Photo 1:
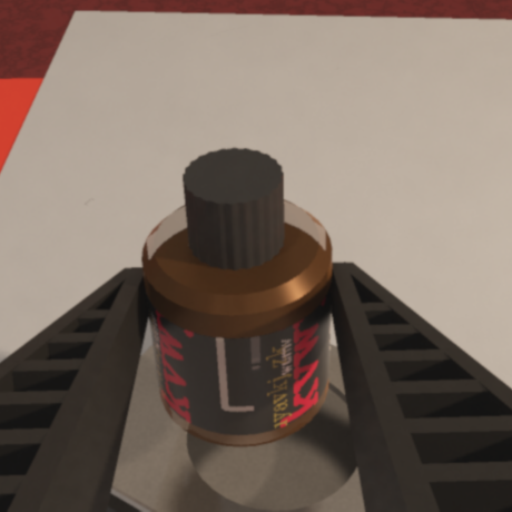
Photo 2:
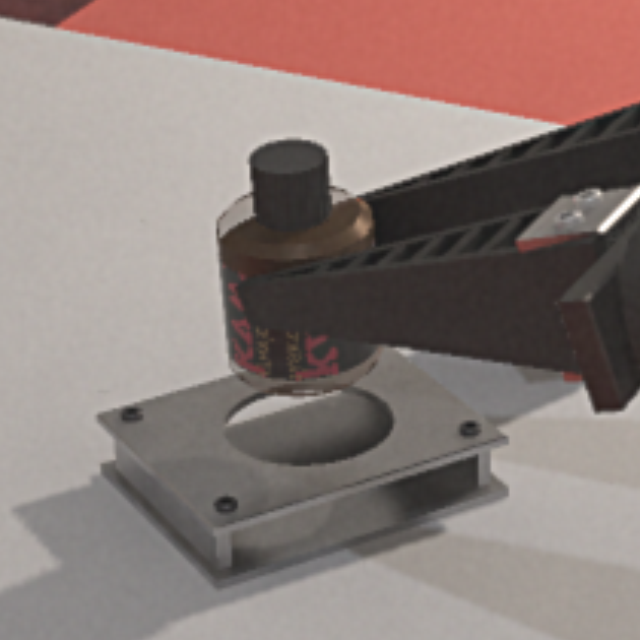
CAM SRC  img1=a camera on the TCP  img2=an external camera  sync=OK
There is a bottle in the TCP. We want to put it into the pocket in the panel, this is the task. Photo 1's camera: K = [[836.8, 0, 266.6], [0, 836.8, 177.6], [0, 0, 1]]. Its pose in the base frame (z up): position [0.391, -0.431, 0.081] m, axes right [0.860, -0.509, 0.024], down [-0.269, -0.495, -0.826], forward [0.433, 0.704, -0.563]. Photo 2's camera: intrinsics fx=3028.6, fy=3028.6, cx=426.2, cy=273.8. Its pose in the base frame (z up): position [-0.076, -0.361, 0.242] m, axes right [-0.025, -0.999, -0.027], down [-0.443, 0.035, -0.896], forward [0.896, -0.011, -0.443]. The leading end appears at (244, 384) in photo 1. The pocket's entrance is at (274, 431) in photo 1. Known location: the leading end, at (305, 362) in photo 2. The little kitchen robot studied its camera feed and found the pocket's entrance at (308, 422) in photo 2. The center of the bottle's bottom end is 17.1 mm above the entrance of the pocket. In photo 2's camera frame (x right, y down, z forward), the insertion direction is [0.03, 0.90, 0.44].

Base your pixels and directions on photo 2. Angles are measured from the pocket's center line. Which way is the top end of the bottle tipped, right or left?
It's tipped left.
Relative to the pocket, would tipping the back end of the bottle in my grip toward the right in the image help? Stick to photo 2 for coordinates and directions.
Yes
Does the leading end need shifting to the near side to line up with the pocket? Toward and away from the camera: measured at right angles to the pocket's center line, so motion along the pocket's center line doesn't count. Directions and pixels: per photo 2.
no
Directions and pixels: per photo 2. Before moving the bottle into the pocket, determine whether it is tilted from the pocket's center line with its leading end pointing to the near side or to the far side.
far side
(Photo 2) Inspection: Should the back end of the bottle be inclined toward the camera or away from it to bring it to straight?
The back end should be inclined 2° away from the camera.
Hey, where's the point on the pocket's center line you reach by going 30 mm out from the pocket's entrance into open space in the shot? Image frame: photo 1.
(279, 317)
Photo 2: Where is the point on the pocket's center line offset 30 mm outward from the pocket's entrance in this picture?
(302, 287)
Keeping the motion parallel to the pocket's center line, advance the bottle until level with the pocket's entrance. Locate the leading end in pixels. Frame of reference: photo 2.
(309, 440)
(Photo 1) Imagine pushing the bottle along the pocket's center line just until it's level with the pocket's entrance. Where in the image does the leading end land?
(243, 447)
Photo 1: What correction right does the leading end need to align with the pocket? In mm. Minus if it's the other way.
5.8
